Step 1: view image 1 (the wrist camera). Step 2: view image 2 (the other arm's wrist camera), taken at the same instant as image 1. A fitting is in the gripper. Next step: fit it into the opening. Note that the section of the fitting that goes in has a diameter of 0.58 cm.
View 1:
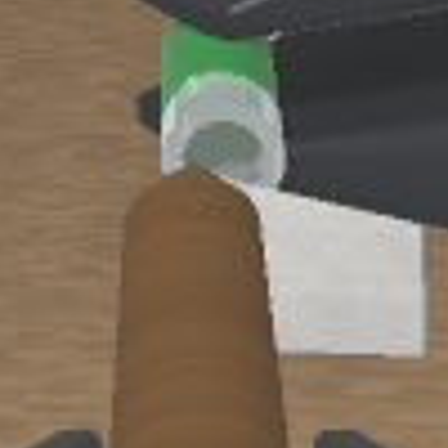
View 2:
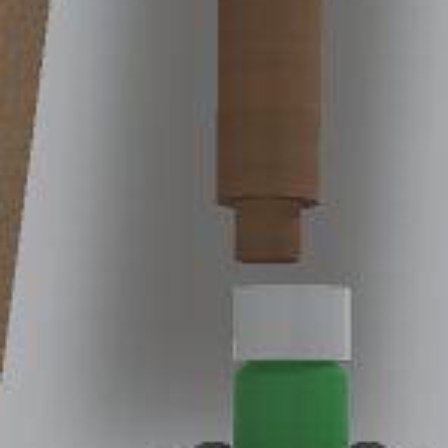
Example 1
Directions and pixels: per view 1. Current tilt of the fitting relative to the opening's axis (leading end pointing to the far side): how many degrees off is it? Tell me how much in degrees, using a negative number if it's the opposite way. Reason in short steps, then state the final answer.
If it were straight, the fitting would be seen about 25° from end-on
It's seen about 25° from end-on
Its rear end leans 25 - 25 = 0°
Final answer: 0
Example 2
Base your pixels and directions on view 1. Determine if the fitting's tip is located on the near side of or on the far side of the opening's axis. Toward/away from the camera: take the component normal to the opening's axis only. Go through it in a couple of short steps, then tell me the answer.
View 1: leading end at (191, 199), opening at (223, 159)
View 2: leading end at (267, 261), opening at (291, 288)
Let g be the gap along the axis, d the offset away from view 1's camera, and s the offset to the right in view 1
s ≈ -2.7 mm
In view 1 it looks 2.9 mm out along the axis: 0.41 g + 0.91 d + 0.02 s = 2.9
In view 2 it looks 2.3 mm out along the axis: 1.0 g + 0.07 s = 2.3
Solving: g = 2.5 mm, d = 2.1 mm
Final answer: far side
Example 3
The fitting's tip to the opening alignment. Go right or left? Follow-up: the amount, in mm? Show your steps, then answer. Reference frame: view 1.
Leading end at (191, 199), opening at (223, 159)
Gap along the axis ≈ 2.5 mm
Pushed straight in, it lands at (190, 185)
Its miss has a component of 34.1 px left
Scale that way ≈ 12.82 px/mm
Offset = 34.1 / 12.82 = 2.7 mm
Final answer: right, 2.7 mm
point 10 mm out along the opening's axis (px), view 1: (227, 215)
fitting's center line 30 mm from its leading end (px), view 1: (197, 399)
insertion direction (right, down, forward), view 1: [-0.05, -0.34, 0.94]
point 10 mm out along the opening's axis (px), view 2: (292, 171)
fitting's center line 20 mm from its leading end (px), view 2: (269, 35)
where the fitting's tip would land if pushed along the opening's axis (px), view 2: (267, 290)
